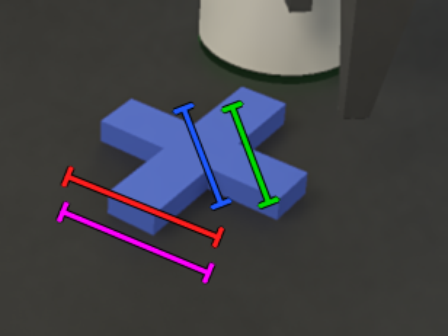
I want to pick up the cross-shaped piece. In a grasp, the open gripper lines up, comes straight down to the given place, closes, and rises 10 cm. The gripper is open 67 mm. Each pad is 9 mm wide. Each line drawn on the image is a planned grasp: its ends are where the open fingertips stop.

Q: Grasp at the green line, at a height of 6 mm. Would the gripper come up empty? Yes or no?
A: Yes
